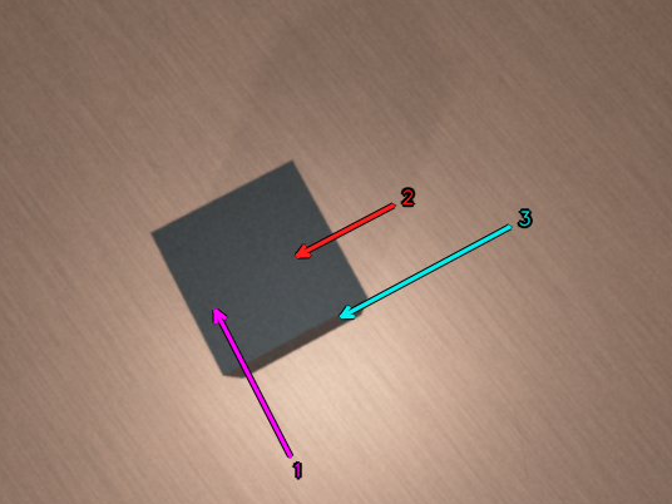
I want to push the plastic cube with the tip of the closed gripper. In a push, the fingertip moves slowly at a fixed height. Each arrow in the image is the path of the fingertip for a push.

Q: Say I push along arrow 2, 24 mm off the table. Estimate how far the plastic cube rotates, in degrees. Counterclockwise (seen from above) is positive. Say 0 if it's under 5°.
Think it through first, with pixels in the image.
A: The push goes from [392, 205] to [297, 255].
In the image, it goes mostly left.
The center of mass is at [265, 277].
The push's line passes through the center of mass.
Pushing left, through the center of mass, slides it with almost no turn.
Answer: 0
